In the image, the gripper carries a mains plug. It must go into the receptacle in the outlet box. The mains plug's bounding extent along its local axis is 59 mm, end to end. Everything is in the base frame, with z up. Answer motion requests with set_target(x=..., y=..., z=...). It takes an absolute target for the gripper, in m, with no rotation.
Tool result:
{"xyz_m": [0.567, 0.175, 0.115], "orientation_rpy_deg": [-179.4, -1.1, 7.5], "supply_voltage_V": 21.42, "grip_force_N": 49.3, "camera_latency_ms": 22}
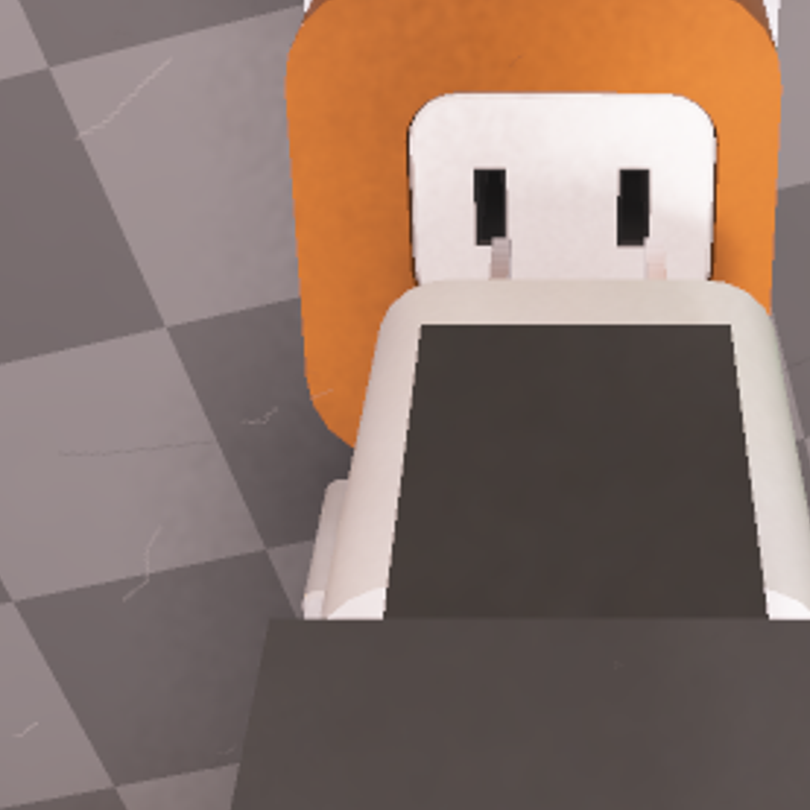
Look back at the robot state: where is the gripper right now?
[0.567, 0.175, 0.115]
